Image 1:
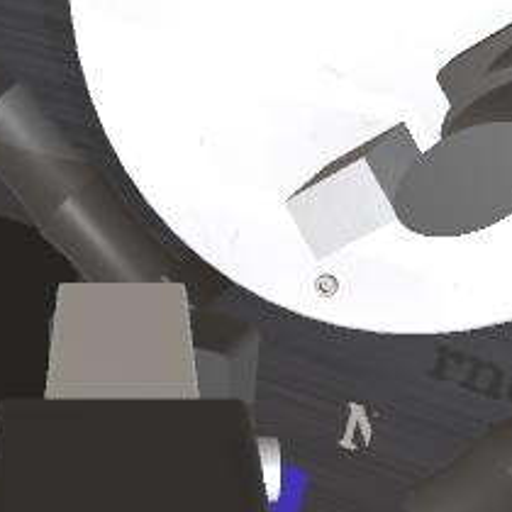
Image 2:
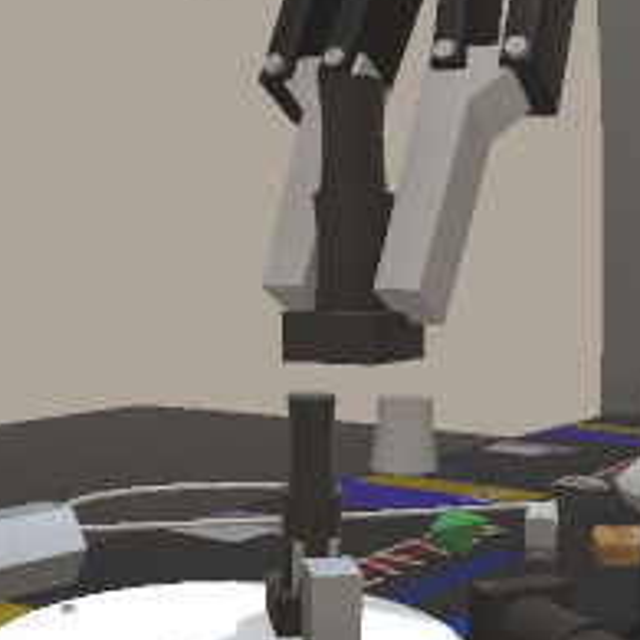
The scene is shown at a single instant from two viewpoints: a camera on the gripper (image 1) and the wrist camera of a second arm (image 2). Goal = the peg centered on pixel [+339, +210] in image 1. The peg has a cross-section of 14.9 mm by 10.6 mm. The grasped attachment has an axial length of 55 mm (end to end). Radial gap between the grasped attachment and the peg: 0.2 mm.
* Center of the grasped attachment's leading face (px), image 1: (167, 374)
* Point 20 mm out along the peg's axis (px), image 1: (294, 255)
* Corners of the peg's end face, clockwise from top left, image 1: (282, 202), (363, 157), (398, 219), (316, 260)
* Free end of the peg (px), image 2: (331, 566)
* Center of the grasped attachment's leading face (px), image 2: (355, 359)
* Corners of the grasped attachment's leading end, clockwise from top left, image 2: (278, 361), (339, 354), (427, 358), (373, 365)
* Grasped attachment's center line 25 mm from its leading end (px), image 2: (354, 231)
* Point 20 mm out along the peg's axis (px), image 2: (332, 472)
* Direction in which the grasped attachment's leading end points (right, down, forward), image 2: [0.02, 0.97, 0.23]
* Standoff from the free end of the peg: 44.2 mm
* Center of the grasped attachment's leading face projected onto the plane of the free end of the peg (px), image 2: (353, 580)
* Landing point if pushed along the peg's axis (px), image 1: (287, 257)
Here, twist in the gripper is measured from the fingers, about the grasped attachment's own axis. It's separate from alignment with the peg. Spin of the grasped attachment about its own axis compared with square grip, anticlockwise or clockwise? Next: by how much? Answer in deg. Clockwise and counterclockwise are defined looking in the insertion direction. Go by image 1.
0 degrees
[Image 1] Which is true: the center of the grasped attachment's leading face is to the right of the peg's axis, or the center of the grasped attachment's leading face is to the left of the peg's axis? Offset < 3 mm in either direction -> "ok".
Left
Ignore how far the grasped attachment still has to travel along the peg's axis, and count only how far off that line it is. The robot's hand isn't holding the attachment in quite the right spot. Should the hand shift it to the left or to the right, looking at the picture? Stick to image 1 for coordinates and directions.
It should shift it to the right.
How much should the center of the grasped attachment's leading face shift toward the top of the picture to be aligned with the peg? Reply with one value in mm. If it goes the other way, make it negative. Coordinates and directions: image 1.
9.1
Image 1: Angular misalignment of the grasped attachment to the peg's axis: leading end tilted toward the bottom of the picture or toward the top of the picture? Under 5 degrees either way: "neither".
neither
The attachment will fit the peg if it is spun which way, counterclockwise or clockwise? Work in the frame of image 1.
counterclockwise
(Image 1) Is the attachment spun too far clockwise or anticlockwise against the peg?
clockwise
